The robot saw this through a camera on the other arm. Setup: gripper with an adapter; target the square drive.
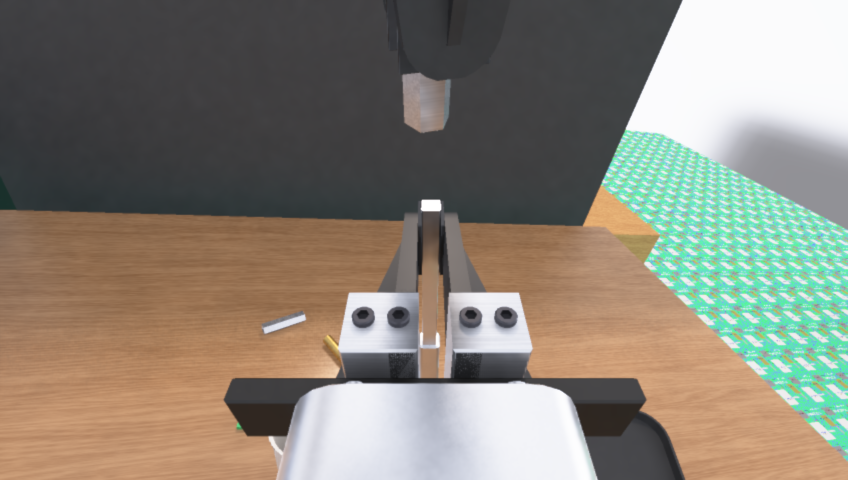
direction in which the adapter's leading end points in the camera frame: [0.00, 0.64, 0.77]
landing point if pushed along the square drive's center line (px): [426, 210]
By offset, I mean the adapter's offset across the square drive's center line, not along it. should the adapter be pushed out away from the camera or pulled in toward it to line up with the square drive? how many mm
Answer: pushed out away from the camera, 3.3 mm
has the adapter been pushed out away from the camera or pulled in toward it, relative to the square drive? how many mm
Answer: pulled in toward the camera, 3.3 mm
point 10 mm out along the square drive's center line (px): [431, 179]
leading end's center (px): [426, 120]
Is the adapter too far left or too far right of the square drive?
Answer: left
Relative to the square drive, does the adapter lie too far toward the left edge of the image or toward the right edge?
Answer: It lies too far toward the left edge.
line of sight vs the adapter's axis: 56°
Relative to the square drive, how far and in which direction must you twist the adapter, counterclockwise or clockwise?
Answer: Twist it 14° clockwise.
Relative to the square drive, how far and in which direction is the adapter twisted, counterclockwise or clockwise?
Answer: It's twisted 14° counterclockwise.
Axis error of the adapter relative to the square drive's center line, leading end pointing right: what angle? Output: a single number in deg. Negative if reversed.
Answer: 0
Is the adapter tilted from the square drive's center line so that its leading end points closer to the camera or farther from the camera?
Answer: farther
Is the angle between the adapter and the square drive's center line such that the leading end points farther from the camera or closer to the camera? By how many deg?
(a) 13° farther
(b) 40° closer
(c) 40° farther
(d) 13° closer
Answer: a
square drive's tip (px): [431, 205]
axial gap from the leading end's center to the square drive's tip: 30.8 mm
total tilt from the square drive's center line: 13°
